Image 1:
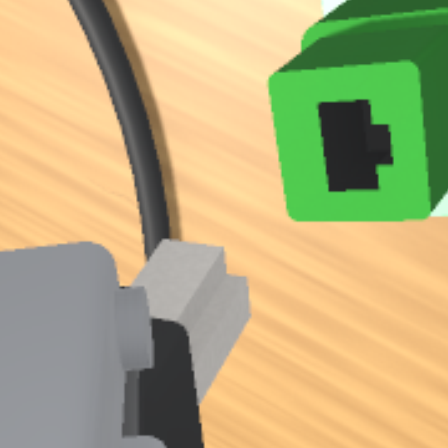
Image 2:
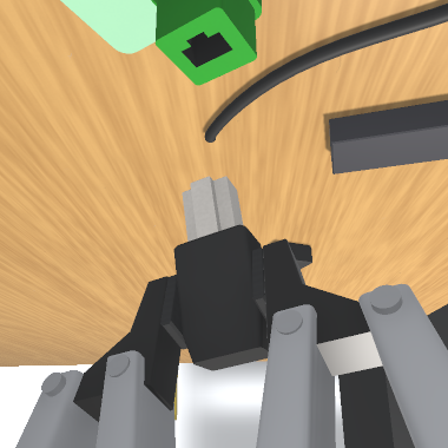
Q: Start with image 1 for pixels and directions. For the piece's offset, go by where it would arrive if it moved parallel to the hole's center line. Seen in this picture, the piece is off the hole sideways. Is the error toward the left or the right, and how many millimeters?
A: Toward the left, 0.7 mm

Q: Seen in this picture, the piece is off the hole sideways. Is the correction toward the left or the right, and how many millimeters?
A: Toward the right, 0.7 mm

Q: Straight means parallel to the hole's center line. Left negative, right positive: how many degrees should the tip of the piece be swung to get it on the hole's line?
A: 5°

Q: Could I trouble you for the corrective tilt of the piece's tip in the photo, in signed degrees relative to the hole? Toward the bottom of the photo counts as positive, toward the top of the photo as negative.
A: +9°

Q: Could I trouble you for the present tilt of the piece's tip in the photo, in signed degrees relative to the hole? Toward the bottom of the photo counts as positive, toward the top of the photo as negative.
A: -9°

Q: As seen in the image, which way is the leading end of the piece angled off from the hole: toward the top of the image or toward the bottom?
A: top

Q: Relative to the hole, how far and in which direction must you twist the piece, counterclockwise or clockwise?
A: Twist it 9° counterclockwise.

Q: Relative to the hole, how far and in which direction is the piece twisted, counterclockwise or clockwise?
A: It's twisted 9° clockwise.
